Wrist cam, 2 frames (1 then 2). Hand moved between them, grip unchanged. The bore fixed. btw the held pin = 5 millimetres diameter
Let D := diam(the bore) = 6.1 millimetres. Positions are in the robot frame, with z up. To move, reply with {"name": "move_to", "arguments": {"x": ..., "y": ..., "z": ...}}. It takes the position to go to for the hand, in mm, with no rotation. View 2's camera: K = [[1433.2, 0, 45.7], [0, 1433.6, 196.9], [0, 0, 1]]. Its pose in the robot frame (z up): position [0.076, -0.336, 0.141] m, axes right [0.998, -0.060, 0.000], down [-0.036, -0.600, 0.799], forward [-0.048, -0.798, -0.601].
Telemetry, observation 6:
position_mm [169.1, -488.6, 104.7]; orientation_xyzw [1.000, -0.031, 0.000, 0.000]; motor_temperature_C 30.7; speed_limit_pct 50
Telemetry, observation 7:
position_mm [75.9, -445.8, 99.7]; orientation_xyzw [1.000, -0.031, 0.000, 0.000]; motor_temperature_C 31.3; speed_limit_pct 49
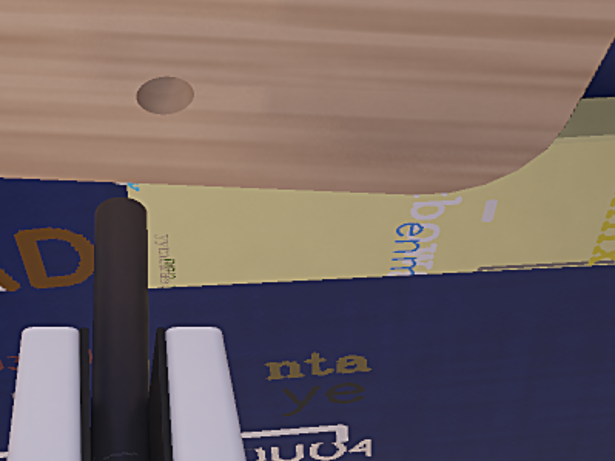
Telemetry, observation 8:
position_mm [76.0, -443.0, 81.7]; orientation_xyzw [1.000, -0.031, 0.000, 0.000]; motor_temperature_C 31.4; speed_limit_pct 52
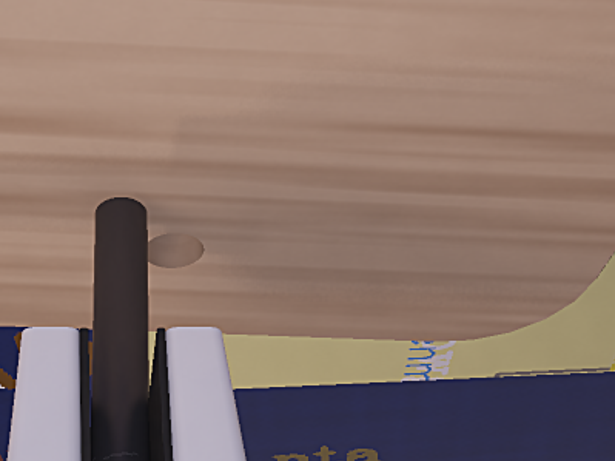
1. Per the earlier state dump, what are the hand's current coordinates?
[76.0, -443.0, 81.7]

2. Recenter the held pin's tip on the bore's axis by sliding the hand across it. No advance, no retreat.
{"name": "move_to", "arguments": {"x": 81.1, "y": -450.0, "z": 81.7}}

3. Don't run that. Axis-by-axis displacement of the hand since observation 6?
[-93.1, 45.6, -23.0]
